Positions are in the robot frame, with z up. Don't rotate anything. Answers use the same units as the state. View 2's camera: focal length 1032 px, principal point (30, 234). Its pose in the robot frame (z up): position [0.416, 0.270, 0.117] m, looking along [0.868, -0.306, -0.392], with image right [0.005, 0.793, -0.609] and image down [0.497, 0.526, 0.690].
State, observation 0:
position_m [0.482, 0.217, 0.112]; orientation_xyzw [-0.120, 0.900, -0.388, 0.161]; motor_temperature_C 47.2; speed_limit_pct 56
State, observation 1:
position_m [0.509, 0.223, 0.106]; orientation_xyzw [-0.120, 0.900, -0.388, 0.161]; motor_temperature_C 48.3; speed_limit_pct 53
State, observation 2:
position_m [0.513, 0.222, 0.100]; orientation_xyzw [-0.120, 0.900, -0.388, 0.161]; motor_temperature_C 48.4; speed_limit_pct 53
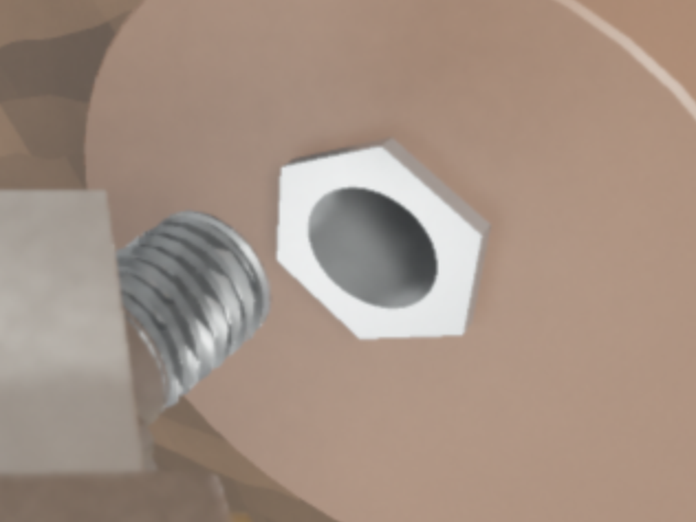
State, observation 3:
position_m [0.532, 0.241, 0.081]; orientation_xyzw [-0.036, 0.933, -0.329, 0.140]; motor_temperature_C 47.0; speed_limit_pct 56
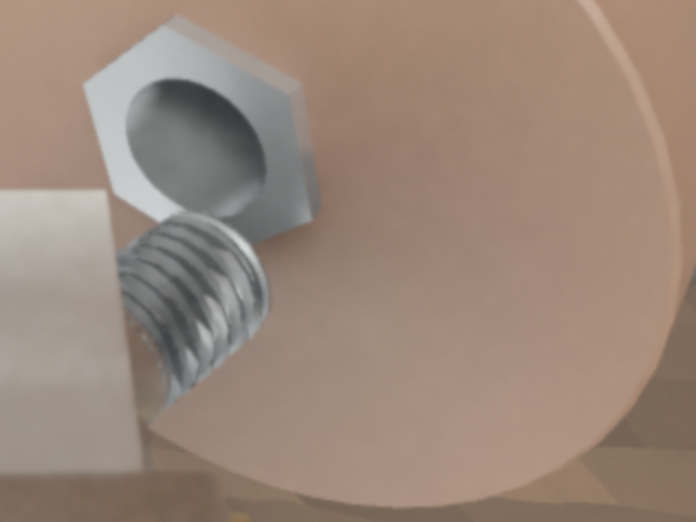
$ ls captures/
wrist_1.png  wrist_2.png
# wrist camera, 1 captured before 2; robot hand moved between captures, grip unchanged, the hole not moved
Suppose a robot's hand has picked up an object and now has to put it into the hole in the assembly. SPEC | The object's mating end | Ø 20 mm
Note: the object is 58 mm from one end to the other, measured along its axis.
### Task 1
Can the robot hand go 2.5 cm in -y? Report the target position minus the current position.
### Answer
[0.000, -0.025, 0.000]
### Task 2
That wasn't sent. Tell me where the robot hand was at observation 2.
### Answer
[0.513, 0.222, 0.100]
